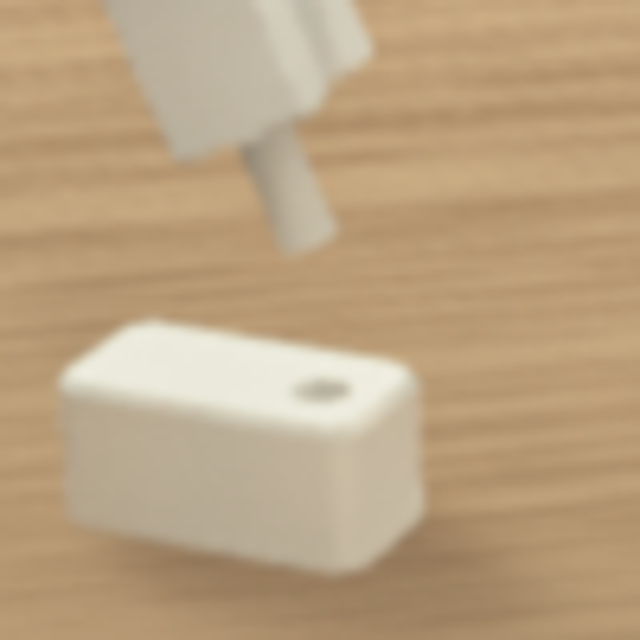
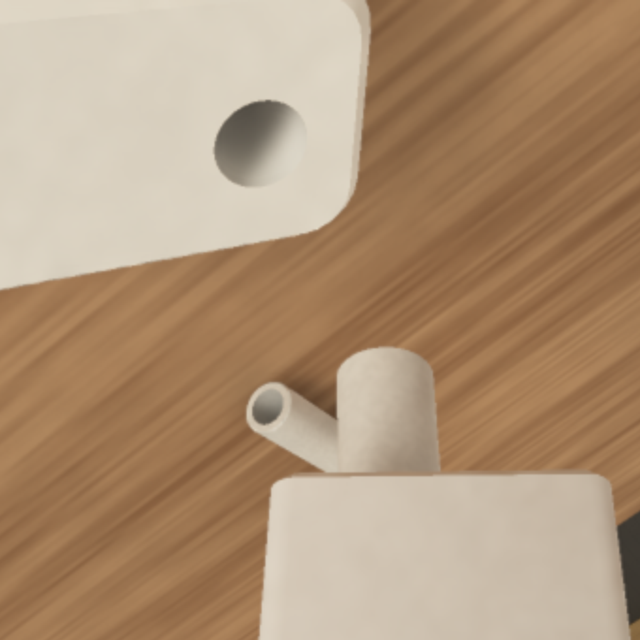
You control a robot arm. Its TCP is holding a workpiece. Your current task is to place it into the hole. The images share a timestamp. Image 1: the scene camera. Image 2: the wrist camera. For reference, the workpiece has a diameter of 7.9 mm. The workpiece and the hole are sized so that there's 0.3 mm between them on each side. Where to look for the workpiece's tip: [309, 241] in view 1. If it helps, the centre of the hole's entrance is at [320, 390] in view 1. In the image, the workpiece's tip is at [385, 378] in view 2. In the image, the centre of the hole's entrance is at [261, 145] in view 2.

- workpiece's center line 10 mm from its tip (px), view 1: [280, 174]
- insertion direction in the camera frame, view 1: [0.04, 0.97, 0.25]
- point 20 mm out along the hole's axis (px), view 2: [349, 302]
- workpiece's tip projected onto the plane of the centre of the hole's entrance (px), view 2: [280, 192]
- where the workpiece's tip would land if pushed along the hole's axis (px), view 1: [315, 406]

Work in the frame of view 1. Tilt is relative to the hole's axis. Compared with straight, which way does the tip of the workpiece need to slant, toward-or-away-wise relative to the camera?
Away from the camera

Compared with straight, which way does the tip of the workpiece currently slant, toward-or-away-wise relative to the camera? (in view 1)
Toward the camera

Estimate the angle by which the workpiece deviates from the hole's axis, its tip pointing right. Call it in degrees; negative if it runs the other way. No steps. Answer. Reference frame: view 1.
21

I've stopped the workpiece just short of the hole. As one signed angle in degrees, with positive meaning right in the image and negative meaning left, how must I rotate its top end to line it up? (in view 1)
21°

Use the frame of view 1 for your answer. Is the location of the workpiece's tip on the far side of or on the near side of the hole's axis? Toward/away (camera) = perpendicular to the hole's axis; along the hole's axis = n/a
near side

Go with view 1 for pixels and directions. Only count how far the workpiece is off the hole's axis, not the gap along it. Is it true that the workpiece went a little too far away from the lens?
No
